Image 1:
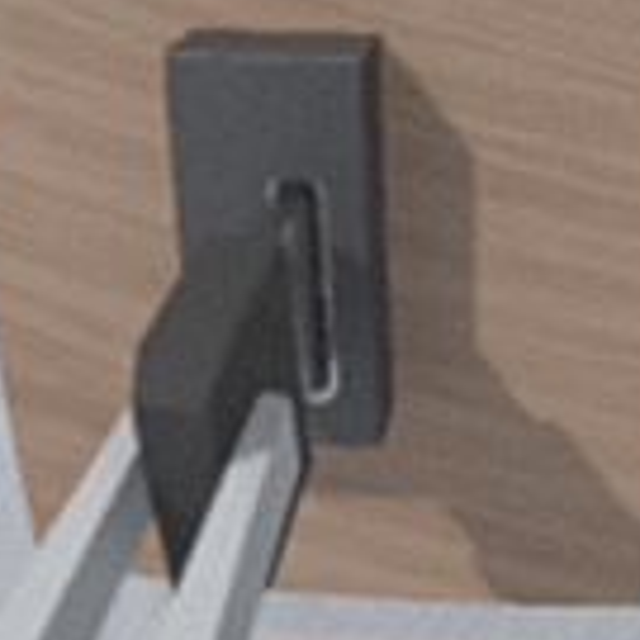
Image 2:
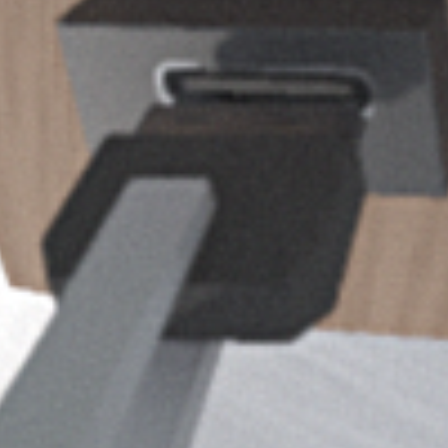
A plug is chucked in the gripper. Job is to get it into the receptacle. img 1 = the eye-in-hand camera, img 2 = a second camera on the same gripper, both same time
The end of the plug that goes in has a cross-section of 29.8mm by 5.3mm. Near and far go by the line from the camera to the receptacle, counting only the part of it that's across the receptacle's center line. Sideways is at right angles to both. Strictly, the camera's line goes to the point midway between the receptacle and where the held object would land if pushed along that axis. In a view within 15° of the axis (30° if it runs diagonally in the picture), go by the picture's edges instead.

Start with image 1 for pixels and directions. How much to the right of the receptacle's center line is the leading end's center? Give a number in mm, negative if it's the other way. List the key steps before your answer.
Leading end at [281, 307], receptacle at [303, 291]
Gap along the axis ≈ 4.6 mm
Pushed straight in, it lands at [289, 291]
Its miss has a component of 11.9 px to the left
Scale that way ≈ 7.97 px/mm
Offset = 11.9 / 7.97 = 1.5 mm
So: -1.5

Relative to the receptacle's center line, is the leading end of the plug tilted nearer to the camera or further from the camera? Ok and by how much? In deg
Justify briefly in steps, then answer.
Leading end at [281, 307]
30 mm back along its center line: [212, 460]
If it were straight, that would be at [216, 433]
The difference has a component of 26.7 px further from the camera
At about 7.59 px/mm, that's 26.7 / 7.59 = 3.5 mm
Its rear end leans asin(3.5 / 30) = 7° that way, so its leading end points nearer to the camera
So: 7° nearer

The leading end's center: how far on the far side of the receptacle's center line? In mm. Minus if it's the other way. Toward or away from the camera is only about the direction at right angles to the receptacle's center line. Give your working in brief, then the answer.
Image 1: leading end at [281, 307], receptacle at [303, 291]
Image 2: leading end at [253, 118], receptacle at [263, 89]
Let g be the gap along the axis, d the offset away from image 1's camera, and s the offset to the right in image 1
s ≈ -1.5 mm
In image 1 it looks 3.0 mm out along the axis: 0.48 g + 0.88 d + 0.01 s = 3.0
In image 2 it looks 3.8 mm out along the axis: 0.6 g - 0.17 d - 0.78 s = 3.8
Solving: g = 4.6 mm, d = 0.9 mm
So: 0.9
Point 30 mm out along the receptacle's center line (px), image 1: [243, 411]
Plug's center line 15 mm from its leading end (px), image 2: [224, 185]
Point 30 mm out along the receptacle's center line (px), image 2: [170, 218]
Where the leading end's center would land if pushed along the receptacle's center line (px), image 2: [266, 101]

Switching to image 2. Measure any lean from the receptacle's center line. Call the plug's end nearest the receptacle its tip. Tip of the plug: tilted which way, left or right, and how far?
6° to the left

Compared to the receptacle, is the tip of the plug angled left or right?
Left.
